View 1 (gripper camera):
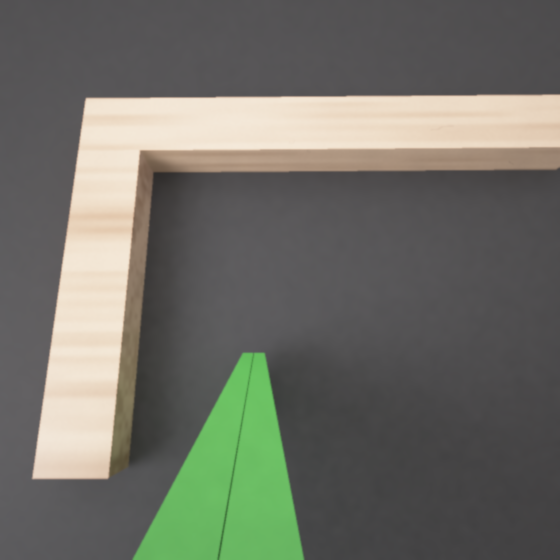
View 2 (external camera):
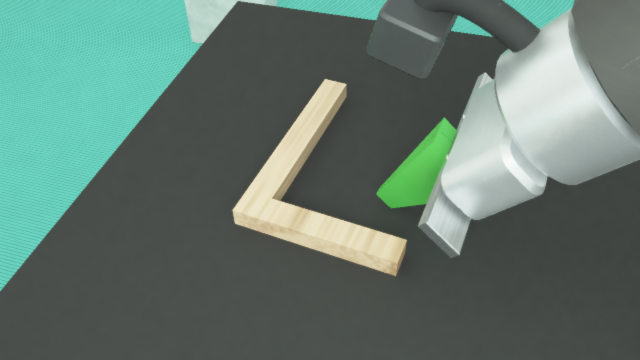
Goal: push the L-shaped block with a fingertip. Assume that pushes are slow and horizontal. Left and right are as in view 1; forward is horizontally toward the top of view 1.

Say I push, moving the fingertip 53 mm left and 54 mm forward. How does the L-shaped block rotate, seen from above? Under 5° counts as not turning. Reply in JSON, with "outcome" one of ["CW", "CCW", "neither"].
{"outcome": "CW"}

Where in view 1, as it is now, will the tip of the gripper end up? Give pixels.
[72, 178]

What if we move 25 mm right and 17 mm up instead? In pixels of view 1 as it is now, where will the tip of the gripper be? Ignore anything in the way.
[367, 370]

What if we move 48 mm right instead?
[447, 371]
